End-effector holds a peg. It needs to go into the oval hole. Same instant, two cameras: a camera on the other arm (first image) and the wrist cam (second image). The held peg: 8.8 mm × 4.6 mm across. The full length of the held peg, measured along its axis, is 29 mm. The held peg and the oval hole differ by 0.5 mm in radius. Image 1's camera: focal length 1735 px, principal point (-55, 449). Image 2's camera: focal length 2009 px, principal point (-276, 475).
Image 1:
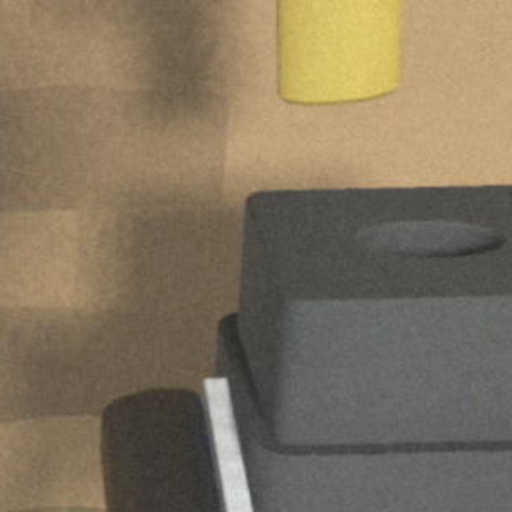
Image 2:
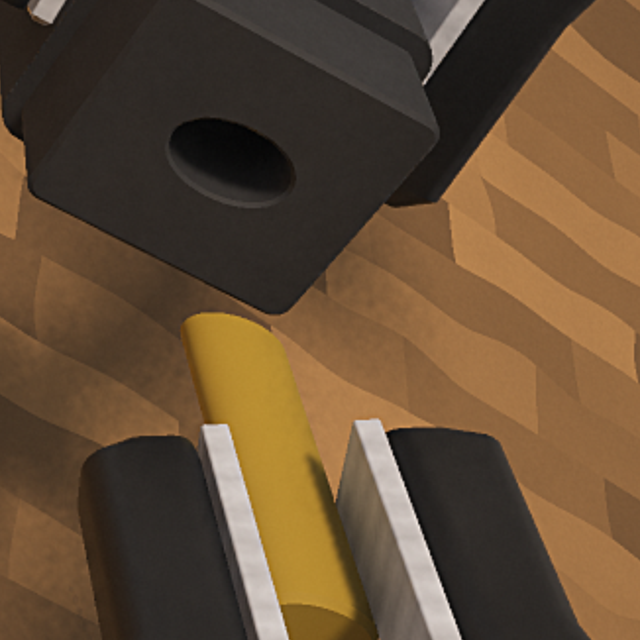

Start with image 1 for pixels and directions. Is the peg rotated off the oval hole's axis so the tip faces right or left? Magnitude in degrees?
Right, 4°
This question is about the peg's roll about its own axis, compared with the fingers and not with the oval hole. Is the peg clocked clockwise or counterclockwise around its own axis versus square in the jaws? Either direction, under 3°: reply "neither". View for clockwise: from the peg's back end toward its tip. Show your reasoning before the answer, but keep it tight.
Across its tip, its midline runs from (285, 101) to (391, 90)
Square in the fingers, that would run from (296, 109) to (378, 82)
So it's rolled about 30° clockwise
=> Clockwise
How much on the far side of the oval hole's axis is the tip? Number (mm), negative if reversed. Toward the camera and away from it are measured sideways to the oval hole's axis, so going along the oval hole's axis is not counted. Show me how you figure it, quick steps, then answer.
Image 1: tip at (338, 95), oval hole at (430, 238)
Image 2: tip at (232, 339), oval hole at (230, 163)
Let g be the gap along the axis, d the offset away from image 1's camera, and s the offset to the right in image 1
s ≈ -7.5 mm
In image 1 it looks 9.6 mm out along the axis: 0.91 g + 0.41 d + 0.01 s = 9.6
In image 2 it looks -2.7 mm across the axis (right is positive): -0.88 d - 0.48 s = -2.7
Solving: g = 7.4 mm, d = 7.2 mm
=> 7.2
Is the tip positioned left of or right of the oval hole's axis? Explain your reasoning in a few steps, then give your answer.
Tip at (338, 95), oval hole at (430, 238)
Gap along the axis ≈ 7.5 mm
Pushed straight in, it lands at (329, 191)
Its miss has a component of 105.4 px left
Scale that way ≈ 14.14 px/mm
Offset = 105.4 / 14.14 = 7.5 mm
=> Left
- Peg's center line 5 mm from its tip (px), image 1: (339, 28)
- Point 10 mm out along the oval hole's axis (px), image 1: (447, 102)
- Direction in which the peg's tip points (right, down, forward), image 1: [0.11, 0.85, 0.52]
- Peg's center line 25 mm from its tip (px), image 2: (305, 584)
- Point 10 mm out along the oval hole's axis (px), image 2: (248, 239)
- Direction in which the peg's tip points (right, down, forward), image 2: [0.00, -0.67, 0.74]
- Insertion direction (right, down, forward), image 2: [0.07, -0.64, 0.77]
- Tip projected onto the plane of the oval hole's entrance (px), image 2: (220, 281)
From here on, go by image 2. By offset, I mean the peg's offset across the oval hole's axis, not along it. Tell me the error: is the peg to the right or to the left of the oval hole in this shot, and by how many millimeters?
To the left, 2.5 millimeters
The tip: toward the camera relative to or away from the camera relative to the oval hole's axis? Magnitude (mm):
Away, 10.0 mm
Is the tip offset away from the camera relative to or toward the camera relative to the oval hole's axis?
Away
